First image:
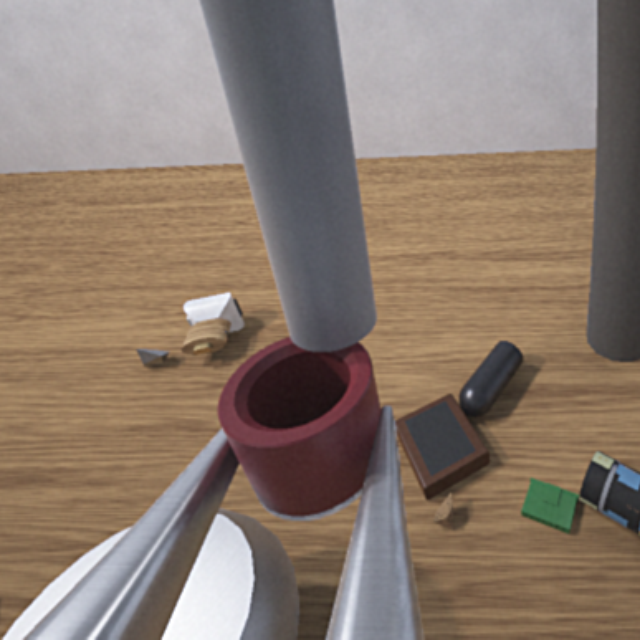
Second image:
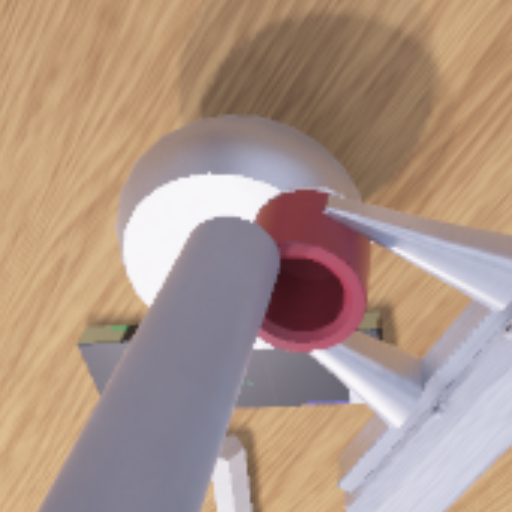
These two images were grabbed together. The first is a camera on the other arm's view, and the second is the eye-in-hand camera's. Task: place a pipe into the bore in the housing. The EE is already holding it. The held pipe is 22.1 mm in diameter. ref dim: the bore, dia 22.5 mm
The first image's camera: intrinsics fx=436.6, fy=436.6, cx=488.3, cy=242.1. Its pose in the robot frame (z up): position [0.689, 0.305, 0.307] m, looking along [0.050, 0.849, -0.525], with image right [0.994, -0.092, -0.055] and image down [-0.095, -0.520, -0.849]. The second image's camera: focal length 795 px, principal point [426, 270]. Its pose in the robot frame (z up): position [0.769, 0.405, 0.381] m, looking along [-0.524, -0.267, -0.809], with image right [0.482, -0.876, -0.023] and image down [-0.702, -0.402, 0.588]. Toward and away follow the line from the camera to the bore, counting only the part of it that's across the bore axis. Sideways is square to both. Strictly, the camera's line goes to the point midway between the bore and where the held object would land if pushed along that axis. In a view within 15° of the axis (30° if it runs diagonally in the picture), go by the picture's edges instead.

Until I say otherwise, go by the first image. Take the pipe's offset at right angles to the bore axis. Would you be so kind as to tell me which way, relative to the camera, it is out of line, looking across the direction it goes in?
Away from the camera

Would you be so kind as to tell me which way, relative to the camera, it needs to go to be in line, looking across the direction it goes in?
Toward the camera

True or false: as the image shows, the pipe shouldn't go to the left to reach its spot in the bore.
False
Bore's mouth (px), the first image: [298, 380]

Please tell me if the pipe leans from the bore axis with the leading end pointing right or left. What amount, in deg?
Left, 2 degrees

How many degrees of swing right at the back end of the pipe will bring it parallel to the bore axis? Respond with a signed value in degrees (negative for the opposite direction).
-2
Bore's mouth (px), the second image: [298, 300]
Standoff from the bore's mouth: 0.7 mm
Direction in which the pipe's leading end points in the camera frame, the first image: [-0.02, 0.87, 0.50]
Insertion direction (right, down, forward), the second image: [0.00, -0.55, 0.84]
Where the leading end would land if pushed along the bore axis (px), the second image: [233, 255]

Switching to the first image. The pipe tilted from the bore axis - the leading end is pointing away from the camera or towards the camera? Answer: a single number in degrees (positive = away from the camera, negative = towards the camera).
-1
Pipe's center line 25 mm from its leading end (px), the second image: [206, 318]
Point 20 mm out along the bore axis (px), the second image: [286, 352]
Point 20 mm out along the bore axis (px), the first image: [276, 313]
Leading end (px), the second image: [232, 257]
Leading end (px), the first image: [334, 322]
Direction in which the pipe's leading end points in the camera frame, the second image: [0.01, -0.52, 0.85]
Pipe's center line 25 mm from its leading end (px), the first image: [317, 239]
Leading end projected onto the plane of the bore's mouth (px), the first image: [334, 324]
